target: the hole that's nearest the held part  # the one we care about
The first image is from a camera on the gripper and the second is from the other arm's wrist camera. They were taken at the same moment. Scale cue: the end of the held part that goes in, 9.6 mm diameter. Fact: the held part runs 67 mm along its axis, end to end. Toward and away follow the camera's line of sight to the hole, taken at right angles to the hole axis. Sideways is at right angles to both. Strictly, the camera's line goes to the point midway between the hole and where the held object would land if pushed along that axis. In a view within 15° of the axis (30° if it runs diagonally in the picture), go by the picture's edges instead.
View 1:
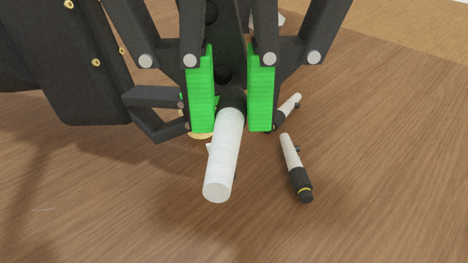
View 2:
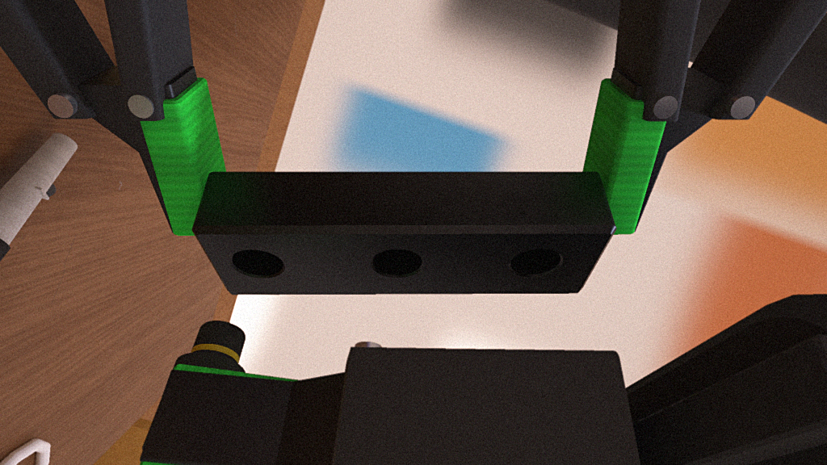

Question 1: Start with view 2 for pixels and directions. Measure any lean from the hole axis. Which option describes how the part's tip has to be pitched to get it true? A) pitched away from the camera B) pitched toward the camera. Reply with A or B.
B

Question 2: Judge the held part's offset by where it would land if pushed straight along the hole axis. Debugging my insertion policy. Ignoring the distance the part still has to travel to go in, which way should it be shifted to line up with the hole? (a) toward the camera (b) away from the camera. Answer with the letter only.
a

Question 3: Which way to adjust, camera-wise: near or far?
Near.

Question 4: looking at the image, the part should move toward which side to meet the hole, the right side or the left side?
the right side

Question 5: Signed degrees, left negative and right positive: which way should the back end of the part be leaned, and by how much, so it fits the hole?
+5°

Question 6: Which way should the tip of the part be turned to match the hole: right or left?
Left

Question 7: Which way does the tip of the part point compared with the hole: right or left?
Right
